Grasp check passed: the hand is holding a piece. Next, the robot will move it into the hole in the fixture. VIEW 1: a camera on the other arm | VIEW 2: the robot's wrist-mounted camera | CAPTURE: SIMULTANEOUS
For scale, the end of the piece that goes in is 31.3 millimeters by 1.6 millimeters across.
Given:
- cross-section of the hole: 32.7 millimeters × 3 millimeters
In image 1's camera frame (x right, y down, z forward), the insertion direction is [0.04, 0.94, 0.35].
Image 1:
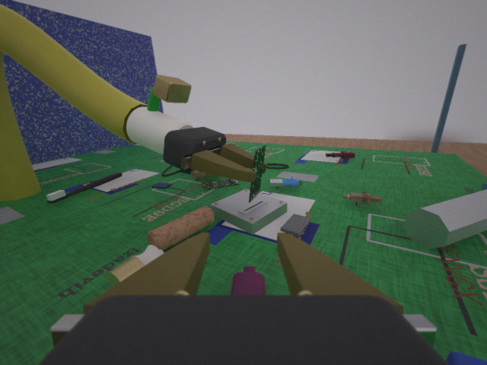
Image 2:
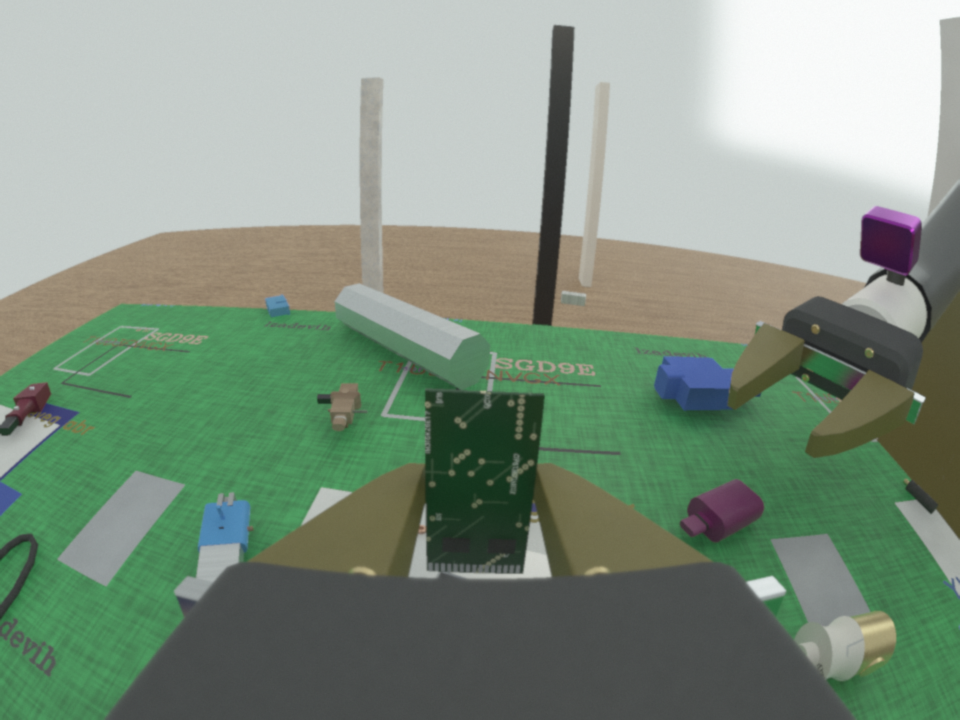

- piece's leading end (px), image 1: (254, 197)
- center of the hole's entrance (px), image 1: (253, 205)
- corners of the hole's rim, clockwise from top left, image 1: (243, 210), (261, 200), (263, 201), (245, 211)
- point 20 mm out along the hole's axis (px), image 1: (253, 190)
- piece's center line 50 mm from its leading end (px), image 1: (259, 158)
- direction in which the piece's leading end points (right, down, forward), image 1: [-0.10, 0.91, 0.41]
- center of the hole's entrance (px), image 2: (483, 588)
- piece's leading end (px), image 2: (475, 572)
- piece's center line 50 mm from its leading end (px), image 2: (482, 436)
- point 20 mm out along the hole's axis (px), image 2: (486, 551)
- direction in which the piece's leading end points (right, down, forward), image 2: [-0.05, 0.96, 0.29]
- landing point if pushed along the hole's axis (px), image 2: (474, 588)
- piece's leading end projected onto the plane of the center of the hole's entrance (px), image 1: (254, 204)

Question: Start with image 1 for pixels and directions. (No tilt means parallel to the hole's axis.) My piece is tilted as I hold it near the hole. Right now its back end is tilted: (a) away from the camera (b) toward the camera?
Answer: b

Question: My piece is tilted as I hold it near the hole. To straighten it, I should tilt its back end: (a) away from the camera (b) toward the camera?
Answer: a

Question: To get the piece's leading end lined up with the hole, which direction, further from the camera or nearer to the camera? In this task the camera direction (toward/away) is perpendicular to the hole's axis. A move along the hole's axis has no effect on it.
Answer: nearer

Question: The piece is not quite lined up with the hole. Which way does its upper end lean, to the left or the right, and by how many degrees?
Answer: To the right, 8°

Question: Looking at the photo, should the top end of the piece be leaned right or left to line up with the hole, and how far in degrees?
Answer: Left, 8°

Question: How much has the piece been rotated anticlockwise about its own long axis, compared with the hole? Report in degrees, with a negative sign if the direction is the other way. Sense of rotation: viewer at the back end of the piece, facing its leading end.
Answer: 19

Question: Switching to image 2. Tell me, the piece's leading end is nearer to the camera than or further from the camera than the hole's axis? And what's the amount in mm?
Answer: nearer, 0.3 mm
